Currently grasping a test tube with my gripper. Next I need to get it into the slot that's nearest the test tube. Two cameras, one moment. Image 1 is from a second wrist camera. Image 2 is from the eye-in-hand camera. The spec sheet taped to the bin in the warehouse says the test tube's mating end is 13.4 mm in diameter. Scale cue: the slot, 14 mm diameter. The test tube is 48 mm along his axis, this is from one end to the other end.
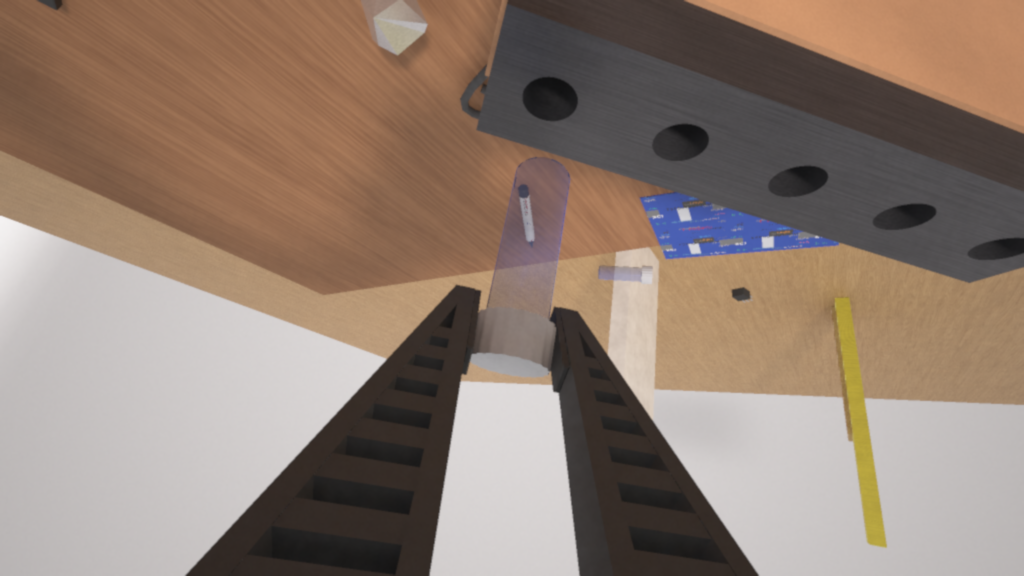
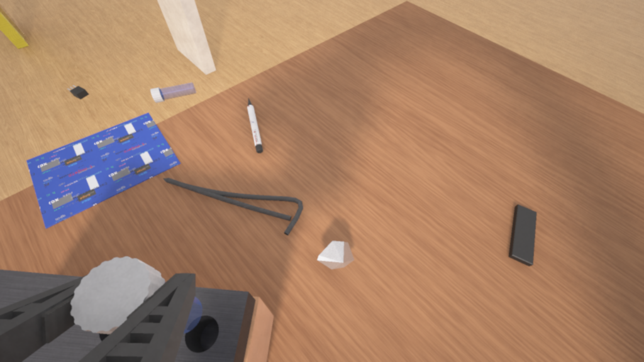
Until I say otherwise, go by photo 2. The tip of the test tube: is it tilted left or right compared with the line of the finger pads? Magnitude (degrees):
left, 1 degree
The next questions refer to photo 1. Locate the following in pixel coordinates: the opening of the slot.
(549, 100)
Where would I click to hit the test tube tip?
(543, 173)
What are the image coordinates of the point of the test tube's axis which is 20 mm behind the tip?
(530, 244)
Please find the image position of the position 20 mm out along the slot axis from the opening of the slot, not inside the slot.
(538, 164)
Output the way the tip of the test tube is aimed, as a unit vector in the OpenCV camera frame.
[0.17, -0.90, 0.41]
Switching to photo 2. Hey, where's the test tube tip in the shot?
(184, 314)
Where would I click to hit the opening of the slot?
(202, 333)
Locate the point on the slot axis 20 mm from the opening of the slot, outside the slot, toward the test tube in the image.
(185, 329)
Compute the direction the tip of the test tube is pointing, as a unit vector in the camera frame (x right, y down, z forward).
[-0.07, 0.54, 0.84]
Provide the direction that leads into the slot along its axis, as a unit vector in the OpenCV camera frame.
[-0.06, 0.55, 0.83]
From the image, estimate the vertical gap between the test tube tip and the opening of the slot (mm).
18.2 mm
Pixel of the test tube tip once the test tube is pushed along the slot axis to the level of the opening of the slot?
(199, 319)
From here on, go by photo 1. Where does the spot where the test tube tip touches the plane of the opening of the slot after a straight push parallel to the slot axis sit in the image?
(552, 117)
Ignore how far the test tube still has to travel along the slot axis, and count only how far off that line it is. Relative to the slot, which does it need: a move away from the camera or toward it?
toward
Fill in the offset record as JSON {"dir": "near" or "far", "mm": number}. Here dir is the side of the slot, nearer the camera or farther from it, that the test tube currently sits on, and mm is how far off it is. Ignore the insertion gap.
{"dir": "far", "mm": 5.5}
